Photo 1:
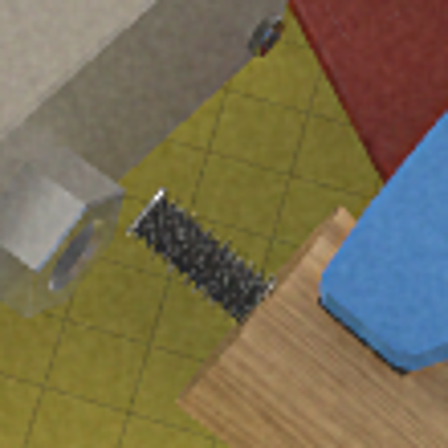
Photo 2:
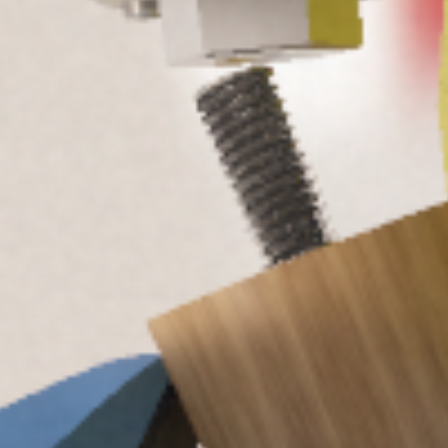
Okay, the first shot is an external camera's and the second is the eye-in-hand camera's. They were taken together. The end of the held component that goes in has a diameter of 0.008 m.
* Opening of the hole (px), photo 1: (76, 255)
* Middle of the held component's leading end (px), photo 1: (142, 209)
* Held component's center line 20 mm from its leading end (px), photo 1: (276, 320)
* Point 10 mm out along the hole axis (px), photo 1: (144, 304)
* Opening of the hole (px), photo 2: (265, 58)
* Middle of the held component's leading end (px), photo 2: (231, 81)
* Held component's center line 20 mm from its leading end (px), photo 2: (314, 288)
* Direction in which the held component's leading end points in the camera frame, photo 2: [-0.37, -0.93, -0.08]
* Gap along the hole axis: 2.3 mm
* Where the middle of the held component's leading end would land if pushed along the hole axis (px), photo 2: (228, 54)
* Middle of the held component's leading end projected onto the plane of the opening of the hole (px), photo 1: (127, 198)

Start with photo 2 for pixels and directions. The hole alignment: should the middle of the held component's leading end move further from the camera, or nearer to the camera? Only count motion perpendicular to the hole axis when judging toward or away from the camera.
Further

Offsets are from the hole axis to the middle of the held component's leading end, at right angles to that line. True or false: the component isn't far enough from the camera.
True

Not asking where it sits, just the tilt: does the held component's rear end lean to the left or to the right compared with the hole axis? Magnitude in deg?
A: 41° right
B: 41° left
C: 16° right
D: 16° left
C

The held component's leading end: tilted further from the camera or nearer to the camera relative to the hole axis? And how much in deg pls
8° further

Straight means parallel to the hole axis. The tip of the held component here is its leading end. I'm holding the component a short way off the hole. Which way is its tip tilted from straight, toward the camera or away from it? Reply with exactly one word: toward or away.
away

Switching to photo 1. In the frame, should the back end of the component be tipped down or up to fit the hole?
up

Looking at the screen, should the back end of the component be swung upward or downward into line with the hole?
upward
